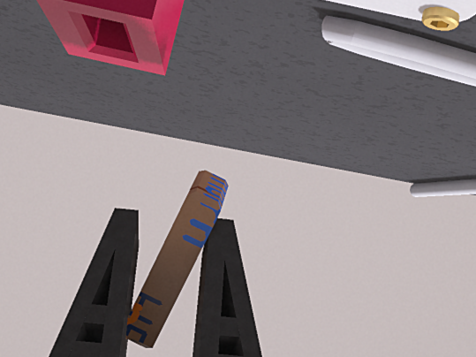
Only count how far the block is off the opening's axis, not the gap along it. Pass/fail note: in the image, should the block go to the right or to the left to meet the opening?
To the left
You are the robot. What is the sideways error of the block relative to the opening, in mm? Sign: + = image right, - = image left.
+19 mm
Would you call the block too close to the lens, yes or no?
No
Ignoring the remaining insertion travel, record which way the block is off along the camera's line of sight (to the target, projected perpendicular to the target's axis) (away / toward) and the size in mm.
Away, 3 mm
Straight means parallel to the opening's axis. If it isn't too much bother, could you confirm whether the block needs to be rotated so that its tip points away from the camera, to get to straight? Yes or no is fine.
Yes
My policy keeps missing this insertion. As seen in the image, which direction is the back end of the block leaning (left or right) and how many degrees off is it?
Left, 10.7 degrees
